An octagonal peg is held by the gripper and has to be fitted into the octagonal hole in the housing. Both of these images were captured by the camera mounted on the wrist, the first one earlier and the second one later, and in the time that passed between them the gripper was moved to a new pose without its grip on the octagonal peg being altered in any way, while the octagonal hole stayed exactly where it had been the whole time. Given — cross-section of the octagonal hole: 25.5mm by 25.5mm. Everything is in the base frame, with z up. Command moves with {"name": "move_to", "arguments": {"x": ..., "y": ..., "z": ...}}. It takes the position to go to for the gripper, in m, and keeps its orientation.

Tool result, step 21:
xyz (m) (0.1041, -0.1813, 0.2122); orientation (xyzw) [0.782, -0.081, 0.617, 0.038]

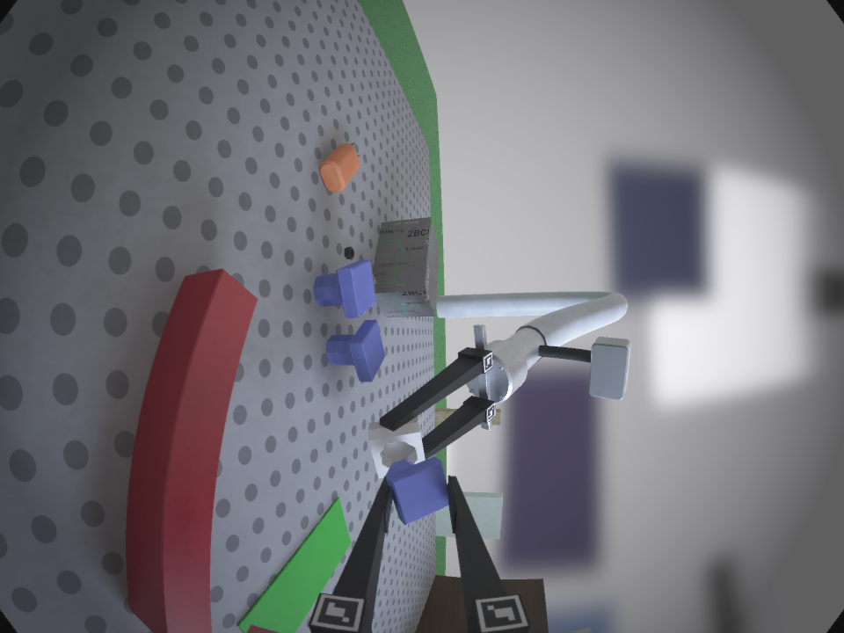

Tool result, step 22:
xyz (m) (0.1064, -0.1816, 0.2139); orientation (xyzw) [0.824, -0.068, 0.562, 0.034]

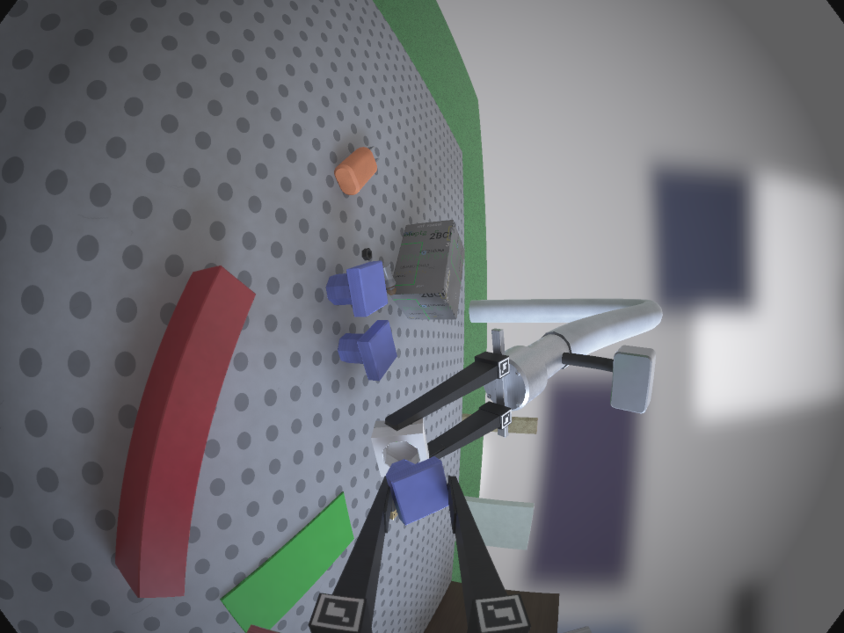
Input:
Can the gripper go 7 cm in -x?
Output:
{"name": "move_to", "arguments": {"x": 0.0364, "y": -0.1816, "z": 0.2139}}

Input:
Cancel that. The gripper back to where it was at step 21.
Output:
{"name": "move_to", "arguments": {"x": 0.1041, "y": -0.1813, "z": 0.2122}}

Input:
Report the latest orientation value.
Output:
[0.824, -0.068, 0.562, 0.034]
